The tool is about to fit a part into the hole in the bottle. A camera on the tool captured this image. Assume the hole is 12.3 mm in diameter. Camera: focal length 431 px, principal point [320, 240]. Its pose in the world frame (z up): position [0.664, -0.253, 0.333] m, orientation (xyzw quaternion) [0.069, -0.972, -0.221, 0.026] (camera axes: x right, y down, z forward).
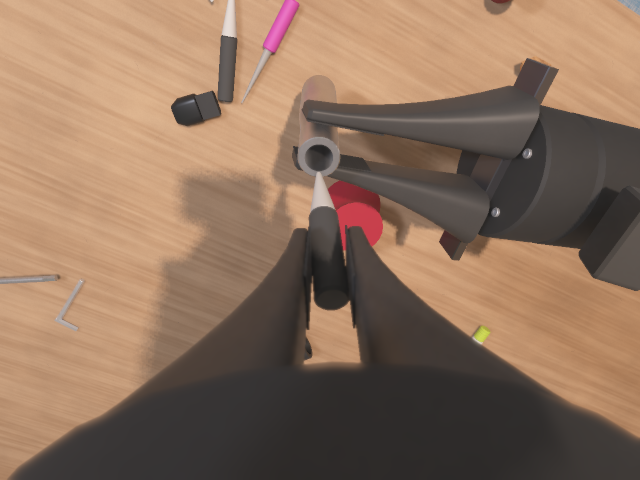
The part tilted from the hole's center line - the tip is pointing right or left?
left
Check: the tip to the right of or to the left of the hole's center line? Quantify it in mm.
0 mm
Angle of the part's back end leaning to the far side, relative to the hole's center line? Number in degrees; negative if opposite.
+6
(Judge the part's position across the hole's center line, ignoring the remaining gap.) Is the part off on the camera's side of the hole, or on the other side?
the other side
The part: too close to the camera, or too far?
Too far
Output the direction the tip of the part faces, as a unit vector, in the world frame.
[0.07, -0.23, -0.97]
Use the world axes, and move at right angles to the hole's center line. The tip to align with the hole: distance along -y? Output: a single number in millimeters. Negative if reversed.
+7
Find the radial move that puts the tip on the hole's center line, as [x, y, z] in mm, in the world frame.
[0.9, -6.7, 0.9]
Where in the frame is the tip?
[318, 174]
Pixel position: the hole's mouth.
[318, 157]
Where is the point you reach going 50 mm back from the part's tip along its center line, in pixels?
[326, 248]
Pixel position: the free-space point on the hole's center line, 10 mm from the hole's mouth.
[318, 167]
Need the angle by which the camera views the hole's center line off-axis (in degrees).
23°
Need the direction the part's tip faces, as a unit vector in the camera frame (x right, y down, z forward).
[-0.06, -0.63, 0.77]
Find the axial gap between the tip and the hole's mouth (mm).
2 mm
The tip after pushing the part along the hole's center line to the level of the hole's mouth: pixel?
[318, 172]
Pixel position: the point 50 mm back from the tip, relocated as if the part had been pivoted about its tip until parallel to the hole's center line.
[318, 236]
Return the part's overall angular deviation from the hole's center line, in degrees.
7°
